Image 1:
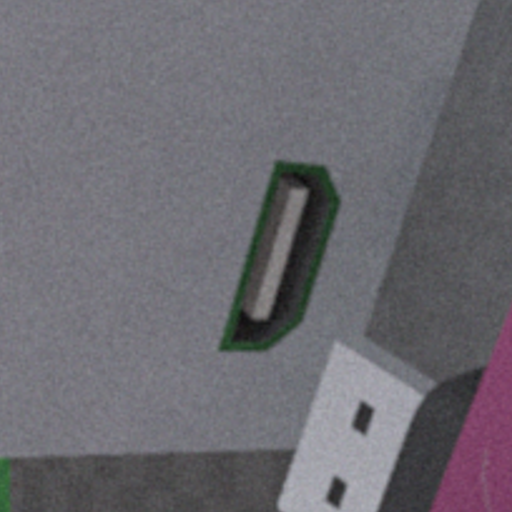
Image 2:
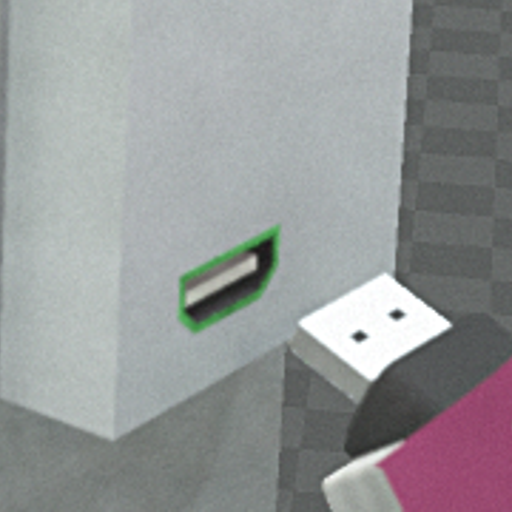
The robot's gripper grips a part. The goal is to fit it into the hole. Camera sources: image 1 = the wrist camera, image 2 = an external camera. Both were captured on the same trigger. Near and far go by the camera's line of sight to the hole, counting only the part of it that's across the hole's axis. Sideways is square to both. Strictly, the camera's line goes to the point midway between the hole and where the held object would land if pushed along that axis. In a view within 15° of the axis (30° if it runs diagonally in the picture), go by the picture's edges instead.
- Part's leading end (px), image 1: [323, 418]
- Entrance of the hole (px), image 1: [284, 260]
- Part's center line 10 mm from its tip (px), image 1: [431, 490]
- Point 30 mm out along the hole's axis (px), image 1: [496, 481]
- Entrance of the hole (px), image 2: [229, 282]
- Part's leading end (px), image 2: [332, 315]
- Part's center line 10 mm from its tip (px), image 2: [419, 384]
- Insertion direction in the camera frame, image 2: [-0.78, -0.20, 0.59]
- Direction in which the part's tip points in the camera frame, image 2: [-0.72, -0.53, 0.45]
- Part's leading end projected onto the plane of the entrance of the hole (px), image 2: [199, 271]
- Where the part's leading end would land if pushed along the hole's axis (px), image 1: [233, 316]

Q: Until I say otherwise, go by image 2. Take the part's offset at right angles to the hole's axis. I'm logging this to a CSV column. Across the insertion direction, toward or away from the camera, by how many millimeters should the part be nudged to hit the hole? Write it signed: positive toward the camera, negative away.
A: -6

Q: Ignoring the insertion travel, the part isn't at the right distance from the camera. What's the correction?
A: Move it farther from the camera.

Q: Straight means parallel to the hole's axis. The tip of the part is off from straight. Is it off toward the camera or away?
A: toward

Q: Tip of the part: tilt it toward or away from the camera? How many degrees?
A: Away, 10°

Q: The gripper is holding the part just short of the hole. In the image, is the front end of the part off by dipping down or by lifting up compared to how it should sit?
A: up

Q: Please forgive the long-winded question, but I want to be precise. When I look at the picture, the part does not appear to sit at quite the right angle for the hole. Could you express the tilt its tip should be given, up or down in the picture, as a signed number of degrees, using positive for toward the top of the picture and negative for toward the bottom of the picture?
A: -19°

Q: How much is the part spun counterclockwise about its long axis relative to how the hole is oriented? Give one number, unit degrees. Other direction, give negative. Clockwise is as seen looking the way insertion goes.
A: -1
